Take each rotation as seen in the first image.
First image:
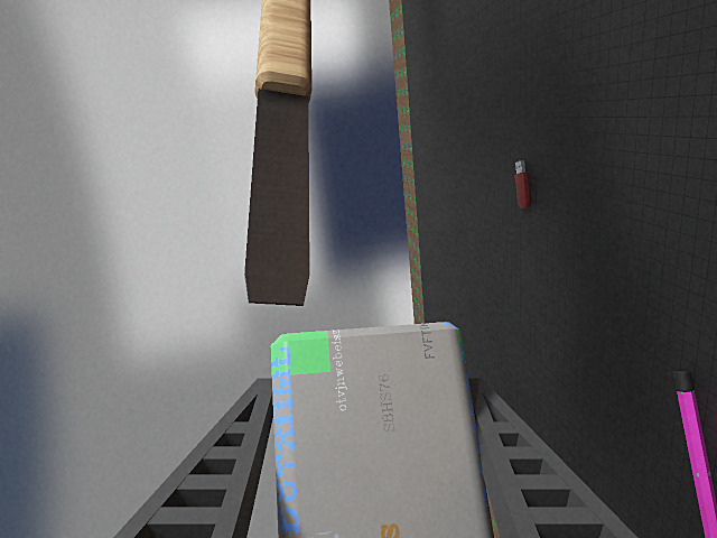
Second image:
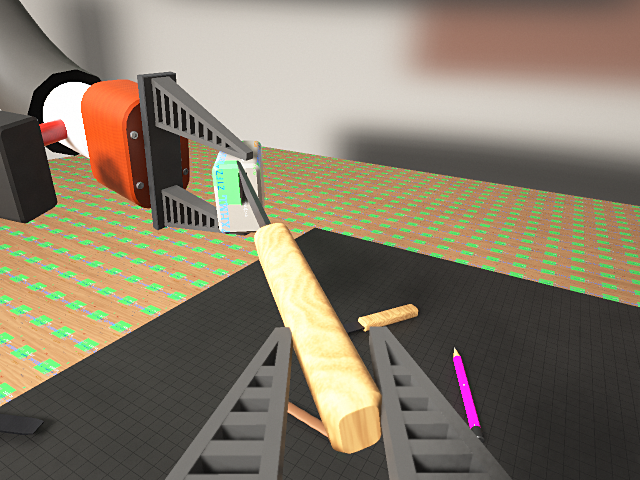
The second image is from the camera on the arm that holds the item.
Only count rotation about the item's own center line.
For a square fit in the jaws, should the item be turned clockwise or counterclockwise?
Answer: counterclockwise
